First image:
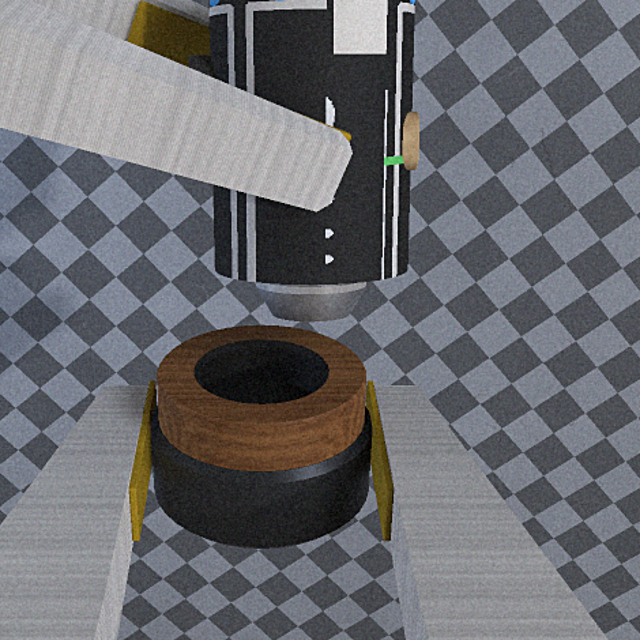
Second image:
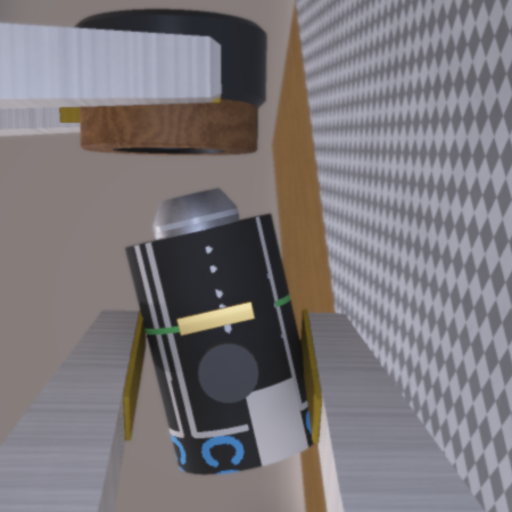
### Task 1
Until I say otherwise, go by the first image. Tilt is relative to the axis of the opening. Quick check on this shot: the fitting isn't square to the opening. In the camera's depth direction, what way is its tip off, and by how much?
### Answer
Toward the camera, 14°
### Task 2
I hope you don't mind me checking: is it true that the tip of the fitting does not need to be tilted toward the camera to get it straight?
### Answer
Yes
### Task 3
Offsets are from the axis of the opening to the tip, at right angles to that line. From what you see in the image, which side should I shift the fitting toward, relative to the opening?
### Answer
The left
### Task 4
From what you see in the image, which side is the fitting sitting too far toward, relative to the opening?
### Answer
The right
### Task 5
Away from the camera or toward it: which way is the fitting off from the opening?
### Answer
away
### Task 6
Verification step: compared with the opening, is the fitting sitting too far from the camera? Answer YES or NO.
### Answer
YES
